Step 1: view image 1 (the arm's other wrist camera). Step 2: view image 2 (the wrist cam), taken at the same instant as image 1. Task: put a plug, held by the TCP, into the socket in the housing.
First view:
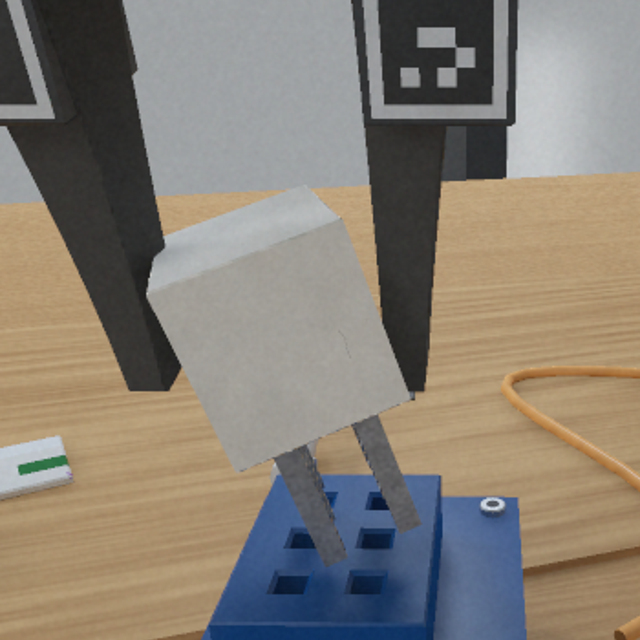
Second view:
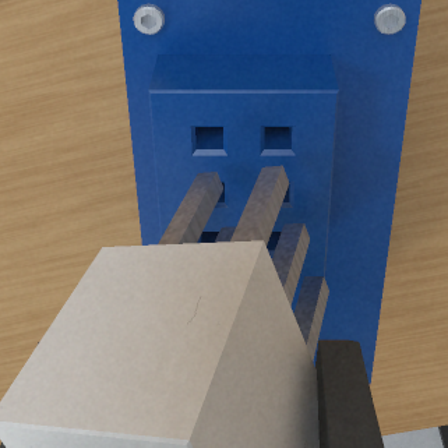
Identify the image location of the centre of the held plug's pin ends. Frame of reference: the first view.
(357, 504)

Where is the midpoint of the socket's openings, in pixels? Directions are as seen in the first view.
(340, 538)

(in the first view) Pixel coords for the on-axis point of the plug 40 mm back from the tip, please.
(260, 281)

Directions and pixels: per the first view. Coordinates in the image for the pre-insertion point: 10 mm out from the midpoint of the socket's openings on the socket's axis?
(336, 487)

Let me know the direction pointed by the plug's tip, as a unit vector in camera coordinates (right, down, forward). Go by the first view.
[0.29, 0.86, 0.43]

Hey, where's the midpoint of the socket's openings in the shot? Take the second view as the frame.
(244, 194)

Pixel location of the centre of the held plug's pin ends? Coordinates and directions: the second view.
(264, 233)

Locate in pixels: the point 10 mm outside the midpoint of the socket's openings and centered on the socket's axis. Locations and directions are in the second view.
(243, 233)

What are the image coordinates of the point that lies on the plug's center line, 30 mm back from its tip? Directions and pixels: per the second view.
(205, 391)

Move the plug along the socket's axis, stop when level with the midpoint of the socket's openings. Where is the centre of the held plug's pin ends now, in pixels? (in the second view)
(263, 202)

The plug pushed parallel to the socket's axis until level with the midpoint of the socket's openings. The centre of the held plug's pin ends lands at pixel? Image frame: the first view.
(360, 544)

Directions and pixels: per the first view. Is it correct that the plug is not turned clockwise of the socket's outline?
Yes

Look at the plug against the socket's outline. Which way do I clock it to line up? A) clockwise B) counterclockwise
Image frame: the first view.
A

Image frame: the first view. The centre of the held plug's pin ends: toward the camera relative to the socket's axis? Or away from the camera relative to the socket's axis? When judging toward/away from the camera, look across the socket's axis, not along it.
toward

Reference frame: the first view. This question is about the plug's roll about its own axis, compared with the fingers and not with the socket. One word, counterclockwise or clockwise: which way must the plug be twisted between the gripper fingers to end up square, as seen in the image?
clockwise

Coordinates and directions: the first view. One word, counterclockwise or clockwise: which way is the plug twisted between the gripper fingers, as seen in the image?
counterclockwise

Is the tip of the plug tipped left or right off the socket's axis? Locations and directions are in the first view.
right

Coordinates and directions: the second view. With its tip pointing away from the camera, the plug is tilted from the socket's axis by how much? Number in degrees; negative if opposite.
-2

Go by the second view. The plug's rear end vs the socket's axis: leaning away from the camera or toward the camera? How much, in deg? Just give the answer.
away, 2 deg

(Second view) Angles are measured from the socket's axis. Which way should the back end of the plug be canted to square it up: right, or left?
It should be canted right.
